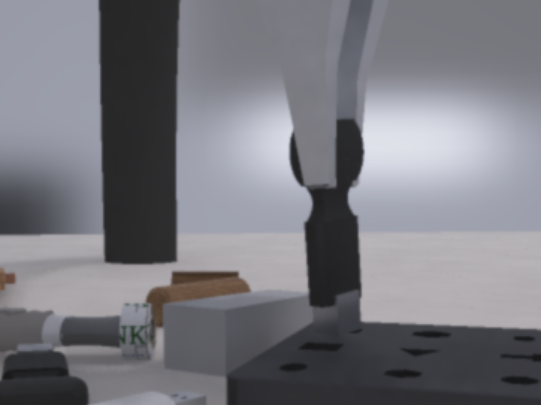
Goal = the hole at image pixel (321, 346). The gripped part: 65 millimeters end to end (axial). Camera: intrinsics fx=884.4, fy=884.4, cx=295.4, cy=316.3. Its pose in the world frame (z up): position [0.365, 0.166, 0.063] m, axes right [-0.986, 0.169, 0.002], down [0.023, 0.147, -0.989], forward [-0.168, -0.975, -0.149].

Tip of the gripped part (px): (337, 330)
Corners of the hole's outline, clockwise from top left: (296, 349), (306, 342), (345, 344), (336, 351)
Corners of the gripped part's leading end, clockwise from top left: (315, 332), (336, 325), (360, 329), (338, 336)
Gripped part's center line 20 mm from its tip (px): (334, 268)
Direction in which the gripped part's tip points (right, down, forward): [0.07, 0.97, 0.22]
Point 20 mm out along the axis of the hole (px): (321, 281)
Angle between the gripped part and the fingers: 5.5°
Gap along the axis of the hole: 2.8 mm
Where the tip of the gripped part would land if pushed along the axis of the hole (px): (337, 339)
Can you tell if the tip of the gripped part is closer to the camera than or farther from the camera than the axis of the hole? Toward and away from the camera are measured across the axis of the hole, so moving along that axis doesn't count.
Farther
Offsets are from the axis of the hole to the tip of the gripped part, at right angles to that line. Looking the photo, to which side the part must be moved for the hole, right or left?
Left
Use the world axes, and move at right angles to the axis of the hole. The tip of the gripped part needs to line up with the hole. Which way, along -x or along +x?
+x
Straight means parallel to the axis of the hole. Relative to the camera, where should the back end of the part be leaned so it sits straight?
Away from the camera
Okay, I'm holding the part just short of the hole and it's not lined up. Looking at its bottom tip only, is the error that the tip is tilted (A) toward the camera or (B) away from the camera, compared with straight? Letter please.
B
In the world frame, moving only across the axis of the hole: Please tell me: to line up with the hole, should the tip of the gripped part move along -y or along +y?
+y
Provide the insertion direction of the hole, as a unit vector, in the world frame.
[0.00, 0.00, -1.00]
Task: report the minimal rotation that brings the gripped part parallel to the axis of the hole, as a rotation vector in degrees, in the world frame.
[4, -5, 0]
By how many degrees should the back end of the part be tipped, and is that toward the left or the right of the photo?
3.7°, toward the right.
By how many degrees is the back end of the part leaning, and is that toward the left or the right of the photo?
3.7°, toward the left.
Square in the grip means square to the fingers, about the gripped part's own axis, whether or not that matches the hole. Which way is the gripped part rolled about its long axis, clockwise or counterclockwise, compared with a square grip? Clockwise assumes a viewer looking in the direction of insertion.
Clockwise
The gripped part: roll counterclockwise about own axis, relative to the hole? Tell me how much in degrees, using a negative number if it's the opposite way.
-29.3
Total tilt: 5.9°
